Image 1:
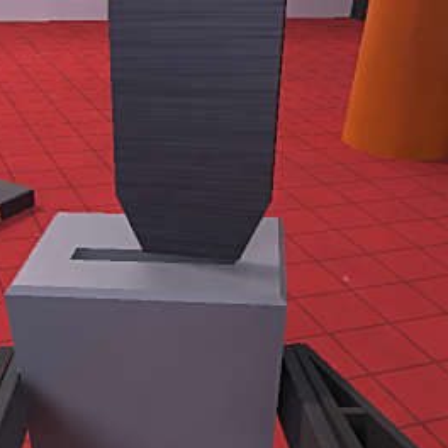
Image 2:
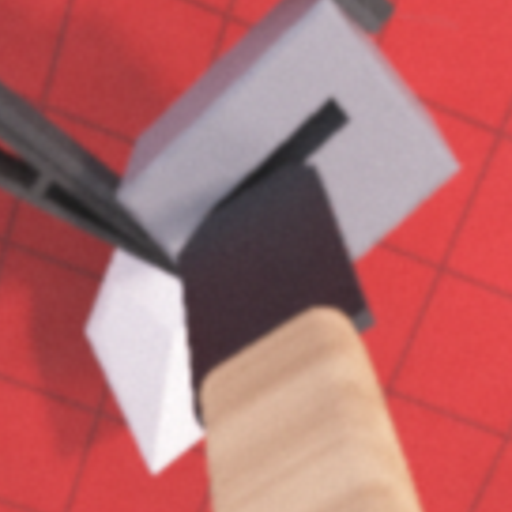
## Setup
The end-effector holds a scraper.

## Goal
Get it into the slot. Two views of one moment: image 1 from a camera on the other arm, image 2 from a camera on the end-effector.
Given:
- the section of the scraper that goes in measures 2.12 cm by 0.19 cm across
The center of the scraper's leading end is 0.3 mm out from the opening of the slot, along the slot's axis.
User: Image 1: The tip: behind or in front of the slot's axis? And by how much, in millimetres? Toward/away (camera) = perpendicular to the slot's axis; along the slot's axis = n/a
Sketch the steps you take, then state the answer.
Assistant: Tip at (191, 255), slot at (153, 256)
Gap along the axis ≈ 0.3 mm
Pushed straight in, it lands at (191, 257)
Its miss has a component of 2.3 px toward the viewer
Scale that way ≈ 3.03 px/mm
Offset = 2.3 / 3.03 = 0.8 mm
So: in front, 0.8 mm

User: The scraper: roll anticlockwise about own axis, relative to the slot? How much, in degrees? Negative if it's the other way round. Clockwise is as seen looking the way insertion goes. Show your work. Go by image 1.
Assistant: Across its tip, its midline runs from (144, 251) to (239, 259)
Matched to the slot, that would run from (142, 254) to (240, 257)
So it's rolled about 9° clockwise
So: -9

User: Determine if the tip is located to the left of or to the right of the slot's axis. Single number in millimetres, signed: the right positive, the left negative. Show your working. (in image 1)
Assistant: Tip at (191, 255), slot at (153, 256)
Gap along the axis ≈ 0.3 mm
Pushed straight in, it lands at (191, 257)
Its miss has a component of 37.8 px to the right
Scale that way ≈ 7.08 px/mm
Offset = 37.8 / 7.08 = 5.3 mm
So: 5.3

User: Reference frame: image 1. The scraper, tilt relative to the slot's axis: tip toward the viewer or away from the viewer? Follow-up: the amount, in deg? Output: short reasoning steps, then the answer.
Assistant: Tip at (191, 255)
20 mm back along its center line: (193, 100)
If it were straight, that would be at (192, 104)
The difference has a component of 4.2 px away from the viewer
At about 2.01 px/mm, that's 4.2 / 2.01 = 2.1 mm
Its rear end leans asin(2.1 / 20) = 6° that way, so its tip points toward the viewer
So: toward, 6°

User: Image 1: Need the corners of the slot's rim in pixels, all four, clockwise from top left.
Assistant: (76, 247), (236, 252), (235, 264), (70, 259)

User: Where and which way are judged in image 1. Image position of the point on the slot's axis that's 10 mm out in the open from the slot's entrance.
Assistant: (151, 186)

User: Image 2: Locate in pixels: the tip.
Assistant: (244, 196)

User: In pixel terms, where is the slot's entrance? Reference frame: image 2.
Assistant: (275, 169)

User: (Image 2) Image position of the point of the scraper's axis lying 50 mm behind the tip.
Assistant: (274, 334)

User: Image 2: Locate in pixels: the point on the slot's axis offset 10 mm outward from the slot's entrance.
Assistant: (276, 184)

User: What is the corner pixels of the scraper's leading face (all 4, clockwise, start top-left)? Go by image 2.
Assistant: (199, 221), (286, 164), (289, 171), (203, 227)

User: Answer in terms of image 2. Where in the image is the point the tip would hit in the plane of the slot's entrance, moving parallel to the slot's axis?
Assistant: (244, 196)
